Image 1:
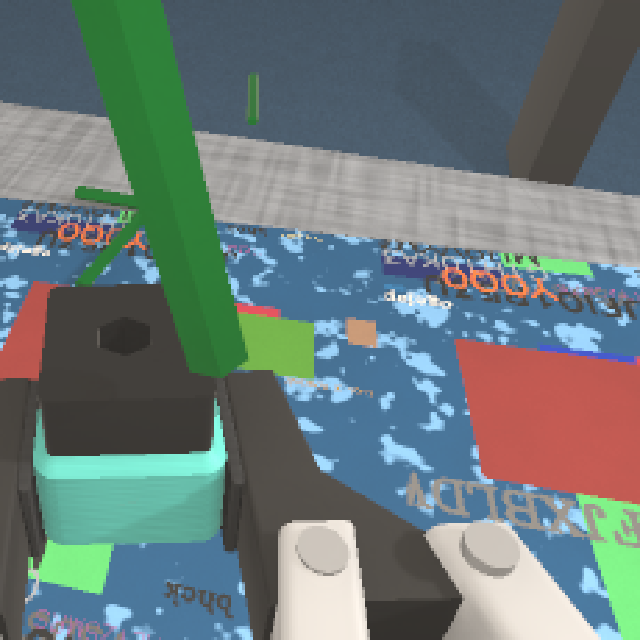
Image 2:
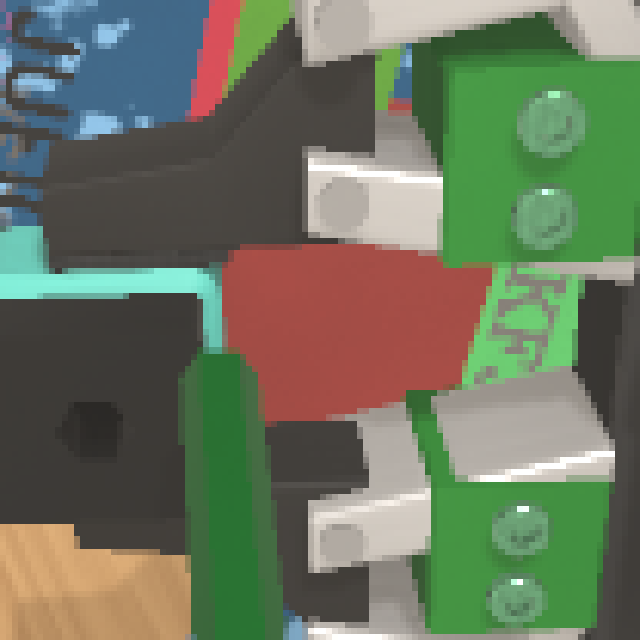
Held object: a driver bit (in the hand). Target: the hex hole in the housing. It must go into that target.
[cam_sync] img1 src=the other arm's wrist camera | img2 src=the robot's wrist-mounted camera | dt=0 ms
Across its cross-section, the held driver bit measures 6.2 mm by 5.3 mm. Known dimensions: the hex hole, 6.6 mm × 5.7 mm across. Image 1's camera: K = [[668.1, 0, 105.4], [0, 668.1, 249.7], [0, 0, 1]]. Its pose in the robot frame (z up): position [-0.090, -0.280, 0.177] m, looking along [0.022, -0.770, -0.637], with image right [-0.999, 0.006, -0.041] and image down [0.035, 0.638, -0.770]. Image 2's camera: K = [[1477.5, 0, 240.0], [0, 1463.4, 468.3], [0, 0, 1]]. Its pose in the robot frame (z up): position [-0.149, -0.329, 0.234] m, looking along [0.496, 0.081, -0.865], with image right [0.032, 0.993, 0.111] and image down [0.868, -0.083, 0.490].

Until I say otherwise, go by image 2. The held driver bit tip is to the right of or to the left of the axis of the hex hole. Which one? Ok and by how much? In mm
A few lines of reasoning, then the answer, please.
Leading end at (219, 373), hex hole at (94, 431)
Gap along the axis ≈ 6.7 mm
Pushed straight in, it lands at (218, 337)
Its miss has a component of 116.4 px to the right
Scale that way ≈ 11.97 px/mm
Offset = 116.4 / 11.97 = 9.7 mm
Final answer: right, 9.7 mm
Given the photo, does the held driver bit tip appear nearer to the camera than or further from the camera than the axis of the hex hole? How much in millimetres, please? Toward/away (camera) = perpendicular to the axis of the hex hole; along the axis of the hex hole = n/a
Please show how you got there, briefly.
Image 2: leading end at (219, 373), hex hole at (94, 431)
Image 1: leading end at (217, 356), hex hole at (124, 335)
Let g be the gap along the axis, d the offset away from image 2's camera, and s the offset to the right in image 2
s ≈ 9.7 mm
In image 2 it looks -6.0 mm out along the axis: 0.48 g + 0.87 d - 0.07 s = -6.0
In image 1 it looks -2.2 mm out along the axis: 0.75 g + 0.09 d - 0.65 s = -2.2
Solving: g = 6.6 mm, d = -9.8 mm
Final answer: nearer, 9.8 mm
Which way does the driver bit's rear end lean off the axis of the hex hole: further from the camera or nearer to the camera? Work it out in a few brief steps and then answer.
If it were straight, the driver bit would be seen about 26° from end-on
It's seen about 40° from end-on
Its rear end leans 40 - 26 = 14° further from the camera, so its leading end points nearer to the camera
Final answer: further
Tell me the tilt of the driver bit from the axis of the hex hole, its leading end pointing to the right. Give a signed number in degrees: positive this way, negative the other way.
-4
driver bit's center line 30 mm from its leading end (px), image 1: (131, 48)
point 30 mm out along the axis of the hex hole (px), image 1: (114, 73)
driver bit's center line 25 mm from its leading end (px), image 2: (237, 615)
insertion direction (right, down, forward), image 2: [-0.01, -0.50, 0.87]
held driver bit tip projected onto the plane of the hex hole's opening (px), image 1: (214, 407)
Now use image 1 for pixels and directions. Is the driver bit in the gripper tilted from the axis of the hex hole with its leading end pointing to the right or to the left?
right
